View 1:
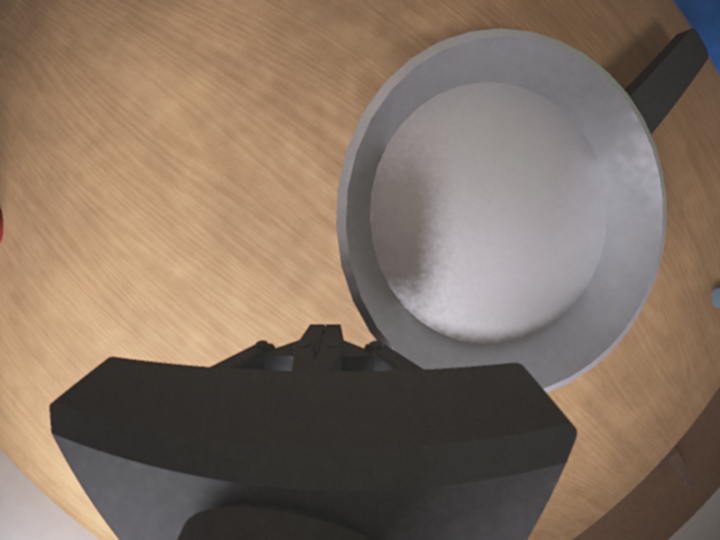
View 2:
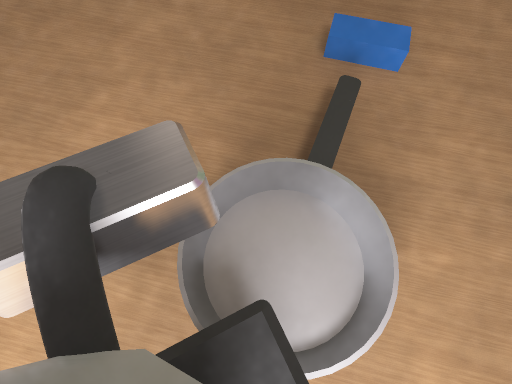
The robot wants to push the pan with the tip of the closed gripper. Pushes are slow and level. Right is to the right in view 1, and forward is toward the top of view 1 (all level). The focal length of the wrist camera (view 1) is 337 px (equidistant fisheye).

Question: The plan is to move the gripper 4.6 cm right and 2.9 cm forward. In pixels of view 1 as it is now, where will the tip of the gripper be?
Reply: (437, 278)

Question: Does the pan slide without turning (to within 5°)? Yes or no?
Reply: Yes
